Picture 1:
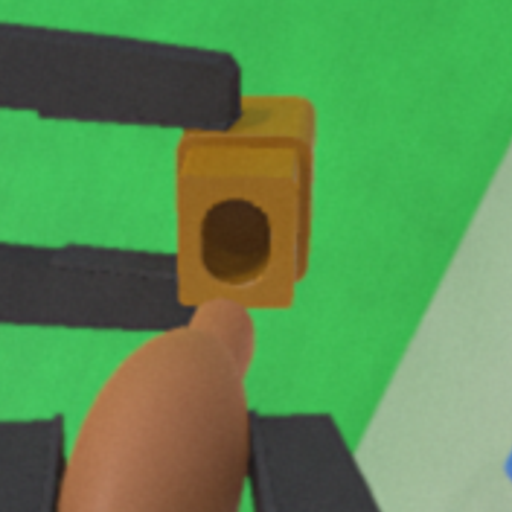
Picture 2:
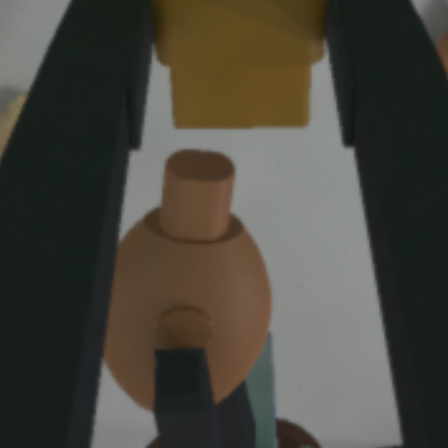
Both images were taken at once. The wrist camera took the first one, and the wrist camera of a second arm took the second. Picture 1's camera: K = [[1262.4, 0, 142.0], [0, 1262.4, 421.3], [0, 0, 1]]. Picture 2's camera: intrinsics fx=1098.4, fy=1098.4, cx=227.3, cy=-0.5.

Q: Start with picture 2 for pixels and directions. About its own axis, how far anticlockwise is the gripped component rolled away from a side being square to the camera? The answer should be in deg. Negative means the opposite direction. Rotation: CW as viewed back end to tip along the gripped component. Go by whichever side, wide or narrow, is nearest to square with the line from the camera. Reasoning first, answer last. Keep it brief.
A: Across its tip, its midline runs from [167, 162] to [234, 167]
Square to the camera, that would run from [167, 161] to [234, 169]
So it's rolled about 4° clockwise
Answer: -4
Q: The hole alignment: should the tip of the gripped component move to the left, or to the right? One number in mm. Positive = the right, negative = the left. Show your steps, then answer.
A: Tip at [200, 165], hole at [240, 89]
Gap along the axis ≈ 13.6 mm
Pushed straight in, it lands at [197, 90]
Its miss has a component of 43.7 px to the left
Scale that way ≈ 7.9 px/mm
Offset = 43.7 / 7.9 = 5.5 mm
Answer: 5.5
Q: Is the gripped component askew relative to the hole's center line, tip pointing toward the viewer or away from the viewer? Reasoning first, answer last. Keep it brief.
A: Tip at [200, 165]
30 mm back along its center line: [181, 325]
If it were straight, that would be at [207, 302]
The difference has a component of 24.3 px toward the viewer
At about 5.64 px/mm, that's 24.3 / 5.64 = 4.3 mm
Its back end leans asin(4.3 / 30) = 8° that way, so its tip points away from the viewer
Answer: Away
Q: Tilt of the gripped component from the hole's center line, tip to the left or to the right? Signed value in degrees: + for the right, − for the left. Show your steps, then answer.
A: Tip at [200, 165]
30 mm back along its center line: [181, 325]
If it were straight, that would be at [207, 302]
The difference has a component of 26.3 px to the left
At about 6.7 px/mm, that's 26.3 / 6.7 = 3.9 mm
Its back end leans asin(3.9 / 30) = 7° that way, so its tip points to the right
Answer: 7
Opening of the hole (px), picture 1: [235, 243]
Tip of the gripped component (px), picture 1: [224, 333]
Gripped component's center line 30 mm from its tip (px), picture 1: [150, 501]
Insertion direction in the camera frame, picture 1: [0.14, -0.48, 0.86]
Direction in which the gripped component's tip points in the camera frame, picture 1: [0.28, -0.58, 0.76]
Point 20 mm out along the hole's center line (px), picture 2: [242, 196]
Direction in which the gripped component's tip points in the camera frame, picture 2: [0.11, -0.86, -0.49]
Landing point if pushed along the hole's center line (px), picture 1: [234, 286]
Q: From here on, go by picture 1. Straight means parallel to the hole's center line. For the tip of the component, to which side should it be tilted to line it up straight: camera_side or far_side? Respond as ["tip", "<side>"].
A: ["tip", "far_side"]
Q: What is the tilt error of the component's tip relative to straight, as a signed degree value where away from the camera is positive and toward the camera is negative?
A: -9°
